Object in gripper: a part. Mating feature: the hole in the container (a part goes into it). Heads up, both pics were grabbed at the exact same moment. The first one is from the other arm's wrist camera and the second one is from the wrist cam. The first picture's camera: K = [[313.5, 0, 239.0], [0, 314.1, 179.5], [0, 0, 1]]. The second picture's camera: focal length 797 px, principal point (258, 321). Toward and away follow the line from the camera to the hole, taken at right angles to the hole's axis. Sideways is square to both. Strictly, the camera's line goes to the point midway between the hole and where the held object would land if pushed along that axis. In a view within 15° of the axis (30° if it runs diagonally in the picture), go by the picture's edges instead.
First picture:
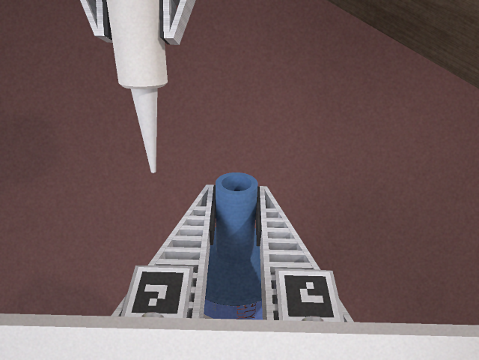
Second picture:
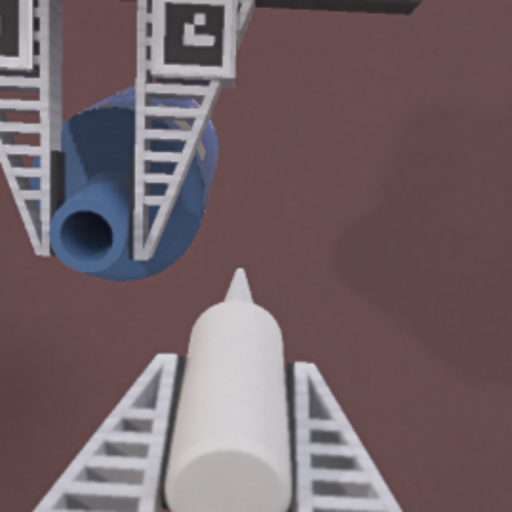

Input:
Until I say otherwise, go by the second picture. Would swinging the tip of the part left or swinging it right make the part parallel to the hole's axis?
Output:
Right
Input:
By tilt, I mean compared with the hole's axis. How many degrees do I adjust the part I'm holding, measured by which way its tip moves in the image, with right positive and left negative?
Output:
1.6°
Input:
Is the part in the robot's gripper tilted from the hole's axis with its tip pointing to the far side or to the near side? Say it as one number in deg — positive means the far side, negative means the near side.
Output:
-3.8
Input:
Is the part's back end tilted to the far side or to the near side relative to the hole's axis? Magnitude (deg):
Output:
Far side, 3.8 deg
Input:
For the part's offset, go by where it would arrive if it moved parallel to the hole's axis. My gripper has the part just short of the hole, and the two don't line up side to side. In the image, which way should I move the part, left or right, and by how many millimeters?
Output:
Left, 32.0 mm
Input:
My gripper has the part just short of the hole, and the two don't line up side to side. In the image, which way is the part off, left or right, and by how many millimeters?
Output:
Right, 32.0 mm
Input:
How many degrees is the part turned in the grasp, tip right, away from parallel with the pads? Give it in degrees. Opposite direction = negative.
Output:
-0.4
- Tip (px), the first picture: (153, 171)
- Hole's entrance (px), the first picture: (236, 182)
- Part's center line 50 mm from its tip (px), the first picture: (137, 25)
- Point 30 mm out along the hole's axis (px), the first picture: (238, 102)
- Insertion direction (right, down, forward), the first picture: [-0.03, 0.86, 0.52]
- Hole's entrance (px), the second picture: (86, 236)
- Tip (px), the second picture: (240, 272)
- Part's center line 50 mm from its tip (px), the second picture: (233, 392)
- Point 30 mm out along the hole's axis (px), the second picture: (51, 281)
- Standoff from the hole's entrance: 0.2 mm
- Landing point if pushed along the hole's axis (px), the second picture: (240, 271)
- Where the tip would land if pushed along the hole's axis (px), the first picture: (153, 172)
